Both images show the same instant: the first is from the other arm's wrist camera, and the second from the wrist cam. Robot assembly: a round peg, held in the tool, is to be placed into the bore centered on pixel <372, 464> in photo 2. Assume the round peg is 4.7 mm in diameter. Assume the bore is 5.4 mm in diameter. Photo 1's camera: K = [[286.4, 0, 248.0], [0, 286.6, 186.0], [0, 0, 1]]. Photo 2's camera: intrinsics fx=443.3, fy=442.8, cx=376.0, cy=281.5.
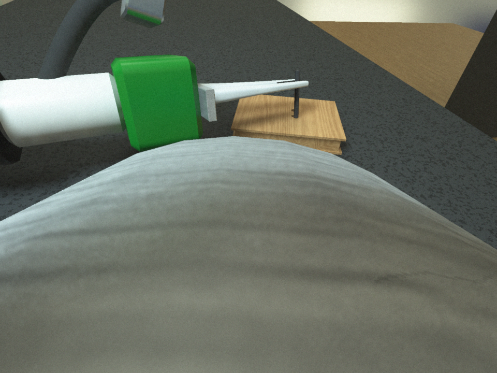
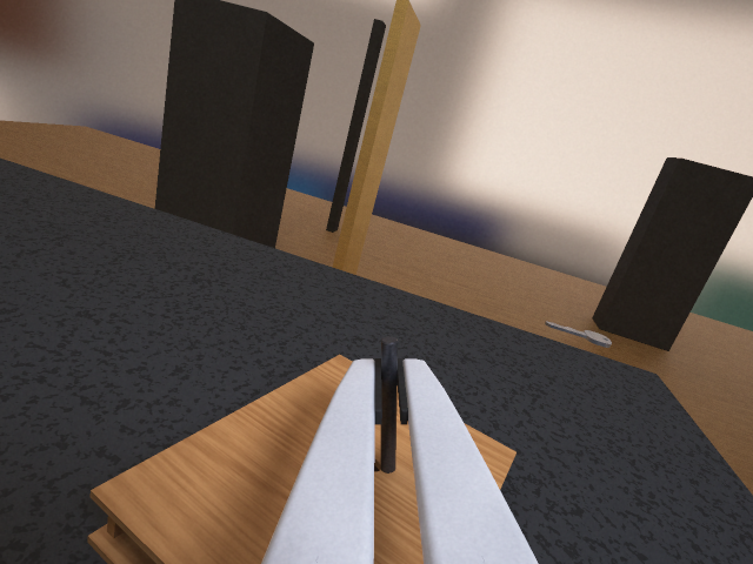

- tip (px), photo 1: (296, 117)
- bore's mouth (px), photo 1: (294, 116)
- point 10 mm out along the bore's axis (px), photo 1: (295, 106)
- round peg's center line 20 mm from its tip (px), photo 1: (296, 96)
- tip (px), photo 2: (388, 468)
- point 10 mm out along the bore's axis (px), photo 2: (380, 439)
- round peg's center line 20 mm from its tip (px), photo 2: (388, 413)
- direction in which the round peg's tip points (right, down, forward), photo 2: [0.00, 0.95, 0.32]
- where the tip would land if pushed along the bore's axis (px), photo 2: (387, 470)
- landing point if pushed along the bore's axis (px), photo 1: (295, 118)
